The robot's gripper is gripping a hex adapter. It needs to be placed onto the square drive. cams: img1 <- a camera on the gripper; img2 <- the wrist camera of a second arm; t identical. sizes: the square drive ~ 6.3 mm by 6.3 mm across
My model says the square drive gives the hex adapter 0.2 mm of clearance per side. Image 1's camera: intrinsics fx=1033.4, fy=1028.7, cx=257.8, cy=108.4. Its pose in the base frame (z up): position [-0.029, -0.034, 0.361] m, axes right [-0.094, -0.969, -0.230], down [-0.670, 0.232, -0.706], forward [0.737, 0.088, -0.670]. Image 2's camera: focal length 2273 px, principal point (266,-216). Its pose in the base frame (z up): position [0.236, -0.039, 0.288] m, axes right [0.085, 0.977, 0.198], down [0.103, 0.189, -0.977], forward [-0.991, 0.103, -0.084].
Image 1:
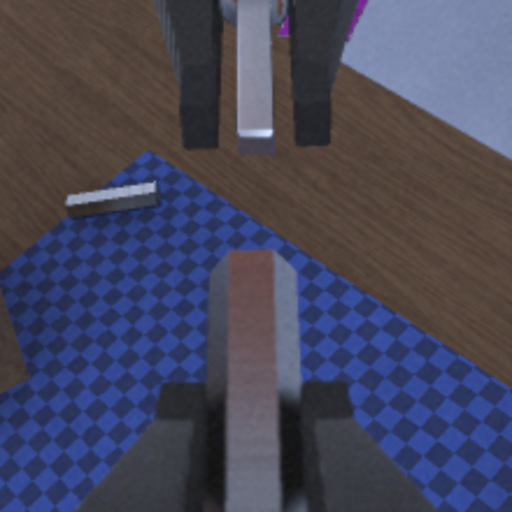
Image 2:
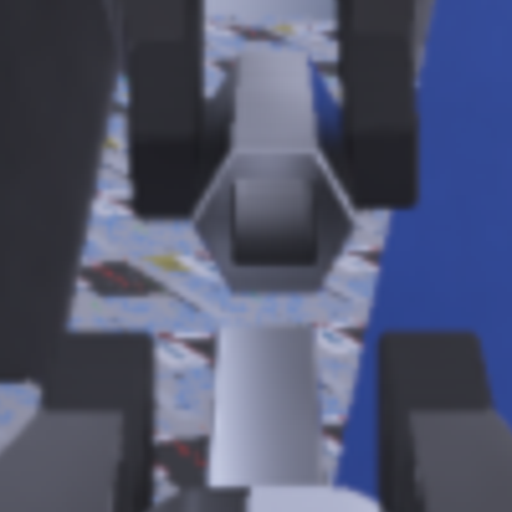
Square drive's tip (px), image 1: (256,146)
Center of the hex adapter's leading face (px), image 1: (252,270)
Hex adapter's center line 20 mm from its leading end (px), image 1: (253,391)
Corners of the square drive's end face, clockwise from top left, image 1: (239,135), (271,135), (271,156), (241,156)
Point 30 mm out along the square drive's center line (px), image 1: (257,293)
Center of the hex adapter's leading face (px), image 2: (274,223)
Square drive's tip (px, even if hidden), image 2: (266,369)
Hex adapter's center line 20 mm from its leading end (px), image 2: (274,166)
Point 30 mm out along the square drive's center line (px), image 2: (266,248)
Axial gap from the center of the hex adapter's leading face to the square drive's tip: 28 mm
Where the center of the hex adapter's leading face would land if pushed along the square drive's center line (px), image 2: (276,330)
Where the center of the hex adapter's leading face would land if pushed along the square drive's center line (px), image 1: (251,135)
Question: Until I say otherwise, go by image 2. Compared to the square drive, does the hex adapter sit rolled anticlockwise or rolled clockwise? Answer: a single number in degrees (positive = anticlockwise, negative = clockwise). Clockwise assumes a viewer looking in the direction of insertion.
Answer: 0.0
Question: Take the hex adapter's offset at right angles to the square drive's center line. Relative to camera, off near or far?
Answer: Near
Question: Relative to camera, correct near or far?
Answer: Far
